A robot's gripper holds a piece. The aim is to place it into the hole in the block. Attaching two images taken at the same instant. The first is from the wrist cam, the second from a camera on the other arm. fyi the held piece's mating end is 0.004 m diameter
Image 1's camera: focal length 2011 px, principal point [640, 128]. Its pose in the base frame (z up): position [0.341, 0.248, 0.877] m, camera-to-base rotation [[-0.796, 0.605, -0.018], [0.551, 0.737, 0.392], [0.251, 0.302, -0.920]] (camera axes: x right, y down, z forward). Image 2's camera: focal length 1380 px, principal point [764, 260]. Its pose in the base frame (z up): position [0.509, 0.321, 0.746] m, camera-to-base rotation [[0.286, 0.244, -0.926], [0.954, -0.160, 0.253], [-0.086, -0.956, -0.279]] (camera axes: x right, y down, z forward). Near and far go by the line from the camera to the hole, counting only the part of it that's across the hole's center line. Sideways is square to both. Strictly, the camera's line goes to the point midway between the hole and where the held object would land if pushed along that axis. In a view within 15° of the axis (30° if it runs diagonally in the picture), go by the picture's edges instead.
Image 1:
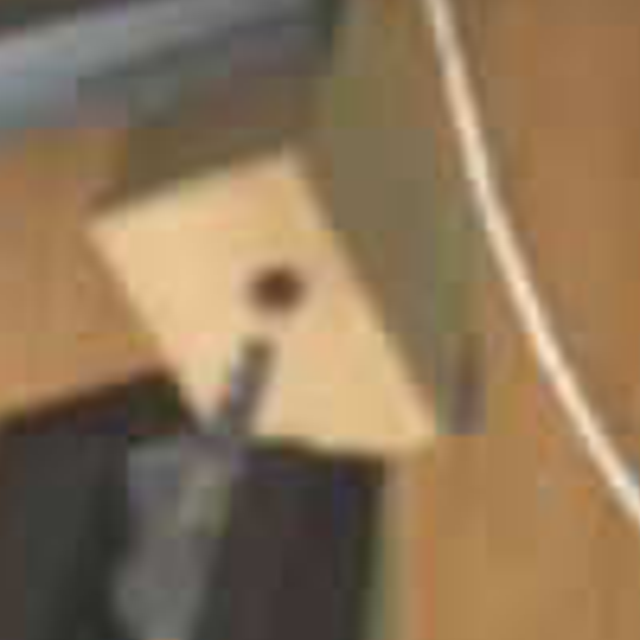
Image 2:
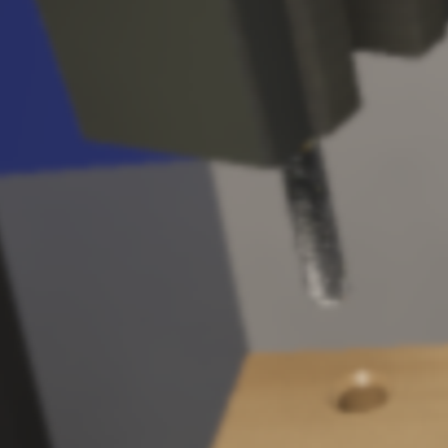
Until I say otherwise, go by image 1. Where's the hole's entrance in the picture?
[279, 293]
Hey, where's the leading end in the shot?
[255, 351]
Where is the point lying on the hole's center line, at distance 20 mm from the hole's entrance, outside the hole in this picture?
[239, 421]
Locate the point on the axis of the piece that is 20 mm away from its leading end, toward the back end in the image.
[208, 496]
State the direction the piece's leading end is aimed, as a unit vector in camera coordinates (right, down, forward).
[0.02, -0.48, 0.87]
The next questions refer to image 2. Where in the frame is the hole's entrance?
[361, 392]
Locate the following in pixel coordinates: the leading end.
[328, 294]
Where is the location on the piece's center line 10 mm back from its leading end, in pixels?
[310, 205]
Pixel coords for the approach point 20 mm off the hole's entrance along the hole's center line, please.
[327, 223]
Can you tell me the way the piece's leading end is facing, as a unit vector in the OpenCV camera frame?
[-0.01, 0.82, 0.57]
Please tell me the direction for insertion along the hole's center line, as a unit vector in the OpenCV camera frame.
[-0.01, 0.83, 0.56]
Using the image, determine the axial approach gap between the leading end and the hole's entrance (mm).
11.7
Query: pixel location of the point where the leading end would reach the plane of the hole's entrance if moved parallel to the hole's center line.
[348, 389]
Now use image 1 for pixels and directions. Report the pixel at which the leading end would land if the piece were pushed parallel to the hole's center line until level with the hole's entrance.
[278, 280]
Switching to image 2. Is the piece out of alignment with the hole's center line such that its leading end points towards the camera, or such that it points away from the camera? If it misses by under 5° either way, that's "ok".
ok
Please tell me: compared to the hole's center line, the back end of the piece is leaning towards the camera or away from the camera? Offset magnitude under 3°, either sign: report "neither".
neither
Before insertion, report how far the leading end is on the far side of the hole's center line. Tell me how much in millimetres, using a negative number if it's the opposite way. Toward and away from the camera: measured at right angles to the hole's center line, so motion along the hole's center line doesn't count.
0.9
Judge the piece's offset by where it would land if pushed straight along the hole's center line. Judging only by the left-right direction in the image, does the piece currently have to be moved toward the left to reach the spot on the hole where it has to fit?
No
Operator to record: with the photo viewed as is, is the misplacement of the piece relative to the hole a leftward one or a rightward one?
Leftward
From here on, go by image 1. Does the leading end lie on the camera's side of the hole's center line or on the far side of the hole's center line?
camera's side
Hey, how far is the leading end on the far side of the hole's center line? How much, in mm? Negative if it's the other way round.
-1.4
